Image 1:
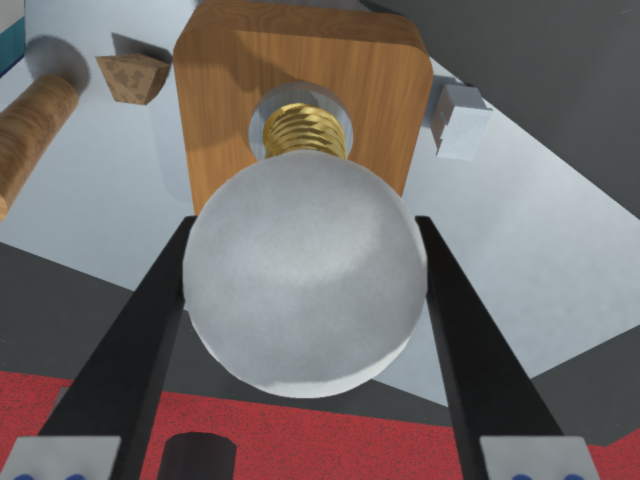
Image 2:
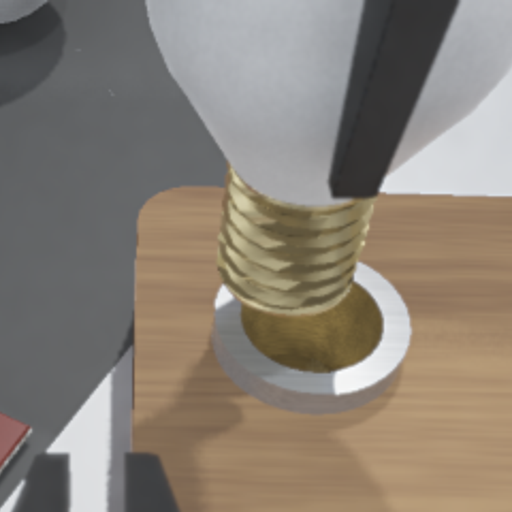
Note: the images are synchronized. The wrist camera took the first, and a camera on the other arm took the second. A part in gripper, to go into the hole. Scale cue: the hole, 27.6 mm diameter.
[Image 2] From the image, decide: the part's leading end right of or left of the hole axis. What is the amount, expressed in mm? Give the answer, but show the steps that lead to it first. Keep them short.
Leading end at x=284, y=270, hole at x=312, y=318
Gap along the axis ≈ 10.5 mm
Pushed straight in, it lands at x=277, y=310
Its miss has a component of 36.0 px left
Scale that way ≈ 5.25 px/mm
Offset = 36.0 / 5.25 = 6.9 mm
=> left, 6.9 mm

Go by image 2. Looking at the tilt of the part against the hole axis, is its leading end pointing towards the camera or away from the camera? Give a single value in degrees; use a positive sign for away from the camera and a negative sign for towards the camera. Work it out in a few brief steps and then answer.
If it were straight, the part would be seen about 46° from end-on
It's seen about 48° from end-on
Its rear end leans 48 - 46 = 2° away from the camera, so its leading end points towards the camera
=> -2
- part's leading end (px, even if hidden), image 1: x=305, y=139
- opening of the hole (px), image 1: x=300, y=139
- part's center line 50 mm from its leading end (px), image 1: x=306, y=245
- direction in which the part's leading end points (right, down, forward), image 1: [-0.02, -0.70, 0.72]
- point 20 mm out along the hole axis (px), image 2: x=330, y=239
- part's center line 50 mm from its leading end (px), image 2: x=331, y=18
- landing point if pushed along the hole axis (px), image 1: x=306, y=122

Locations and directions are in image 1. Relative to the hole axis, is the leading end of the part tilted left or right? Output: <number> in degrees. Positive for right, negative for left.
-1

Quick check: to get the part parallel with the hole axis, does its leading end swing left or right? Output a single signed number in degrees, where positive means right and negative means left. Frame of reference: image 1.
+1
